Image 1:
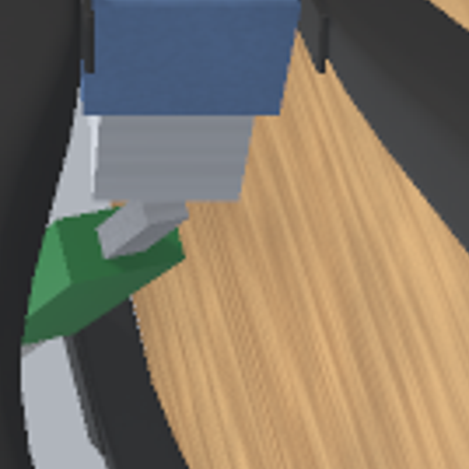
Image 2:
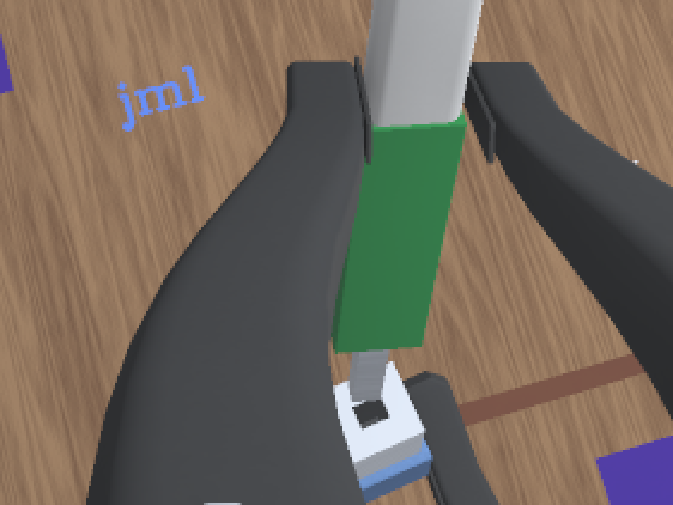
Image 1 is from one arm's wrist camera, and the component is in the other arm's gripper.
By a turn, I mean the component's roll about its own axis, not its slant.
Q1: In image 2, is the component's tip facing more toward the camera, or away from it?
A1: Away
